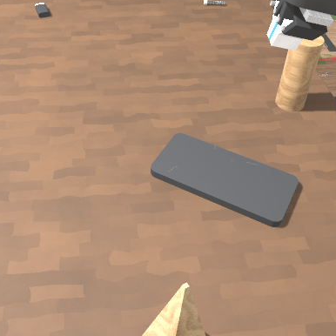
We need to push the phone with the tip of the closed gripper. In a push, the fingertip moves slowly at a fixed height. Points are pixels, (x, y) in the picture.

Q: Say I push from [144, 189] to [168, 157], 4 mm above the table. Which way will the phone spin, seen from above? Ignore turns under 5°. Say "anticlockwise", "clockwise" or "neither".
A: clockwise
